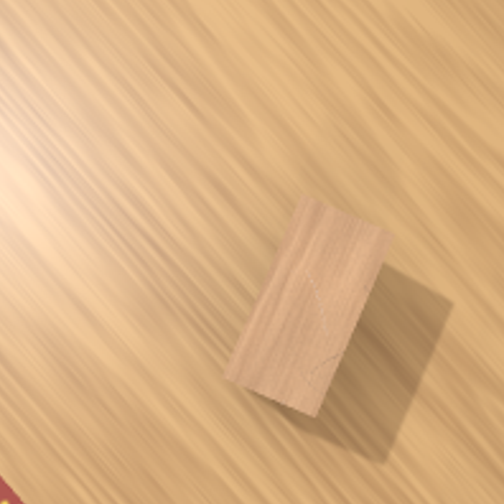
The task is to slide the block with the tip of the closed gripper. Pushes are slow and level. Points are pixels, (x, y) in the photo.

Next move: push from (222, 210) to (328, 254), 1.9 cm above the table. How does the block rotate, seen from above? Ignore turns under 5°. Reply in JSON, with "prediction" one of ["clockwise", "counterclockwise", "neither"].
{"prediction": "clockwise"}
